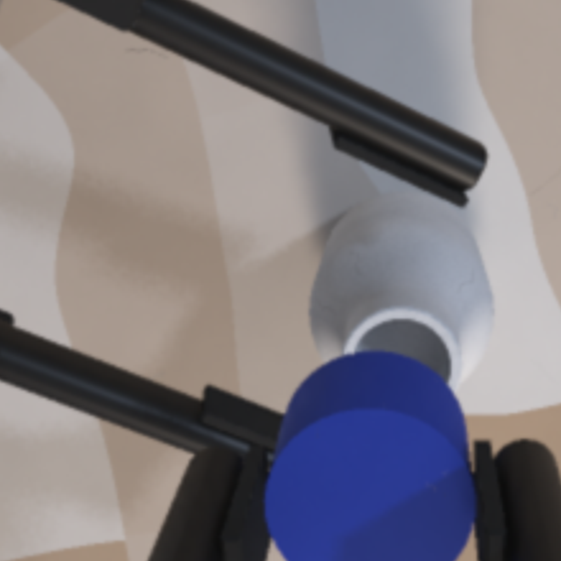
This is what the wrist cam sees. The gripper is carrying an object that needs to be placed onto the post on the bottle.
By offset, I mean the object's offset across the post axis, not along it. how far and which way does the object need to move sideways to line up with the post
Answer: 3.9 mm right
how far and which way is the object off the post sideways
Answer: 3.9 mm left
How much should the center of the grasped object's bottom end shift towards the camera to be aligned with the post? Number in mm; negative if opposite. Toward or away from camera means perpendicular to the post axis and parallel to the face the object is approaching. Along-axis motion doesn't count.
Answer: -1.1
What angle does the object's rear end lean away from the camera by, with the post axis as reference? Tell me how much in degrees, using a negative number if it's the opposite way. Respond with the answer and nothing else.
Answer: 3
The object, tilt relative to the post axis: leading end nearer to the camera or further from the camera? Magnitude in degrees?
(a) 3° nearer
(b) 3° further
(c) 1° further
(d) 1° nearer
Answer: a
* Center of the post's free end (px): [401, 367]
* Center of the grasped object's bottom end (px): [374, 437]
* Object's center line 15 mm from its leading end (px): [371, 479]
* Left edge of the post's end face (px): [342, 365]
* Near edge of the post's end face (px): [403, 310]
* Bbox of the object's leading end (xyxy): [281, 349, 466, 520]
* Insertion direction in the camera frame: [0.00, -0.28, 0.96]
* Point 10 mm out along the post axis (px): [401, 383]
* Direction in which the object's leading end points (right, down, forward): [0.00, -0.33, 0.94]
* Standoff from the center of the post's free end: 41.3 mm
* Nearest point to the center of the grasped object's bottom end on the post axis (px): [400, 445]
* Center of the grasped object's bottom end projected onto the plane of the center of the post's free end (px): [379, 360]
